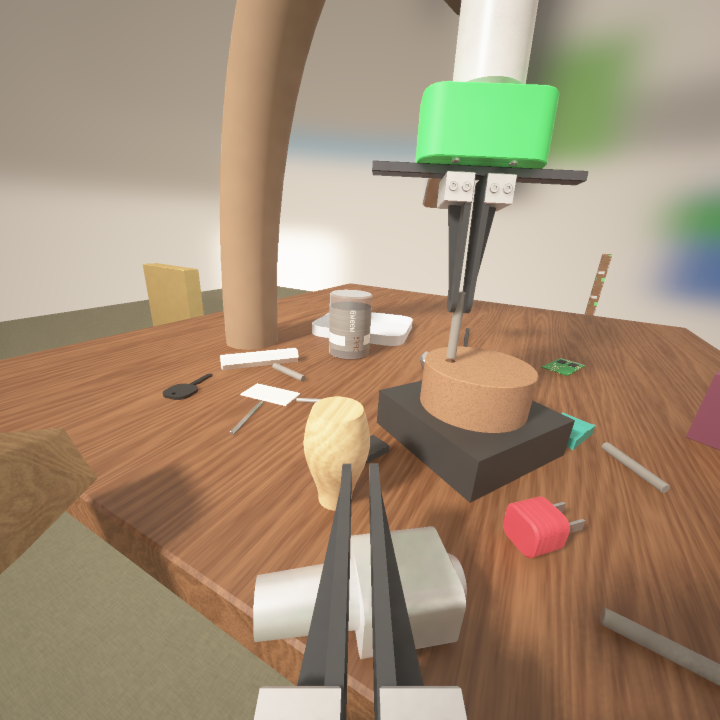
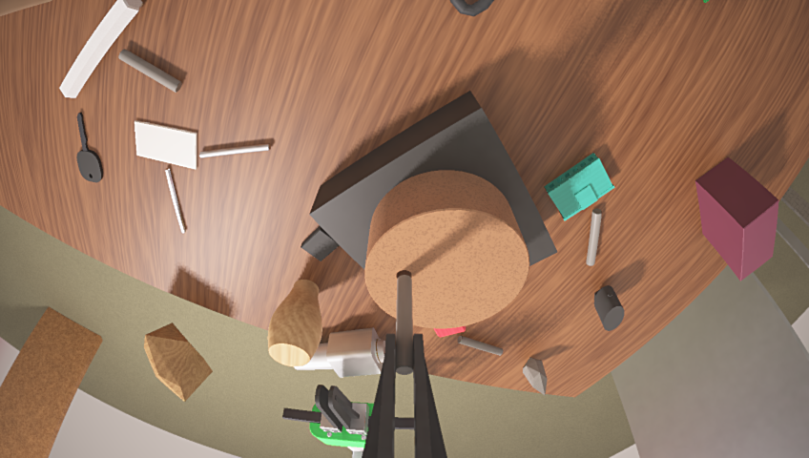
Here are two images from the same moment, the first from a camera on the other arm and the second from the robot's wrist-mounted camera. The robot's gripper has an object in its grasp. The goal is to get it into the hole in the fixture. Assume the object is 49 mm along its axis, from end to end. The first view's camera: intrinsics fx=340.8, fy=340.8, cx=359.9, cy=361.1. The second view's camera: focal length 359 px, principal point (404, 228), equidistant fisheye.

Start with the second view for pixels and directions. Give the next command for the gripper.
It's lined up and straight, so guide it straight in.
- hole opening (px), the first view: (450, 360)
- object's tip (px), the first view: (451, 357)
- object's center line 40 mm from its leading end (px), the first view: (459, 304)
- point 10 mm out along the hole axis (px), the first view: (452, 348)
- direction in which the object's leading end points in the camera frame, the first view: [-0.05, 0.93, 0.36]
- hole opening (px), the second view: (404, 275)
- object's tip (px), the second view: (404, 279)
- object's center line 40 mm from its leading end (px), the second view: (404, 351)
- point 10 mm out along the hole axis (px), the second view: (404, 291)
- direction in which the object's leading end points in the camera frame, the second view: [0.00, -0.60, 0.80]
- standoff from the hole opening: 2.8 mm
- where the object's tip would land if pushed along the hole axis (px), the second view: (404, 275)
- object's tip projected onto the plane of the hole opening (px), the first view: (450, 360)
